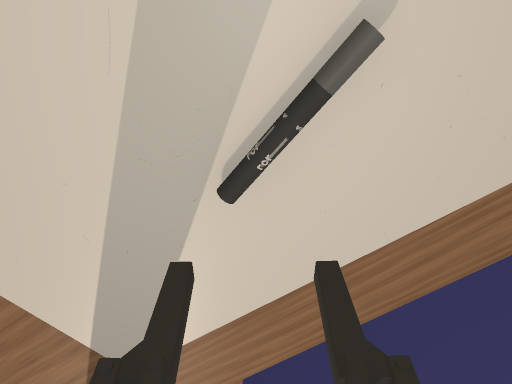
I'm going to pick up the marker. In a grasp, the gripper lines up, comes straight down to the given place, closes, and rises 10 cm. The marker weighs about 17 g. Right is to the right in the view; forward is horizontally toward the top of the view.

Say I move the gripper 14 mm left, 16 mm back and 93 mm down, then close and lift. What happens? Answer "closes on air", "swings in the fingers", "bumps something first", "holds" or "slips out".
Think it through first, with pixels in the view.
Open fingertips: [194, 189] and [272, 188]
Their height above the table: 14 mm
Way in: clear.
The fingers overlap it by 2 mm from their tips.
They meet a corner or a slope.
That's too steep for friction to hold.
Answer: slips out
